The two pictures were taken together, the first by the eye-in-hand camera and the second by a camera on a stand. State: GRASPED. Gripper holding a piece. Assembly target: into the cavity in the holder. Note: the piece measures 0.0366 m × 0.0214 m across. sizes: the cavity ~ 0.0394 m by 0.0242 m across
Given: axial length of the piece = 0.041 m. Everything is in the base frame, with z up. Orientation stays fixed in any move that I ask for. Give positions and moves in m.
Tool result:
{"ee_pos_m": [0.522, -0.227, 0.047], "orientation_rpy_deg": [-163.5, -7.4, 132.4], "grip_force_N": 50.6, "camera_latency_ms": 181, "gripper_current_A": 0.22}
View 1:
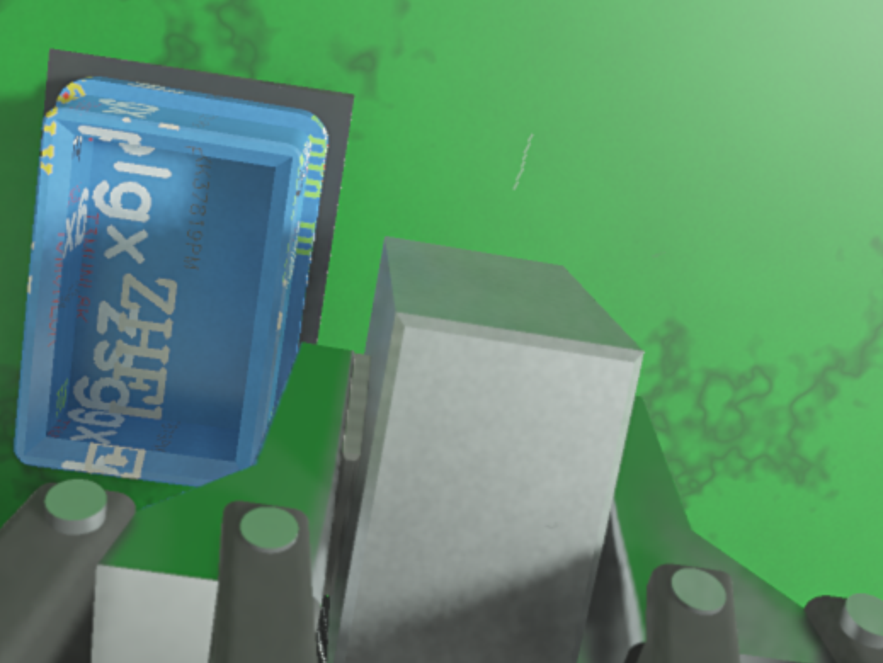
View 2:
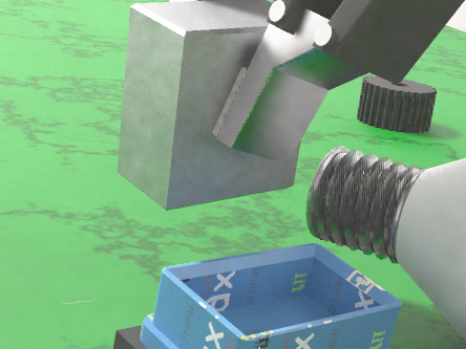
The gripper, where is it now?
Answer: [0.522, -0.227, 0.047]
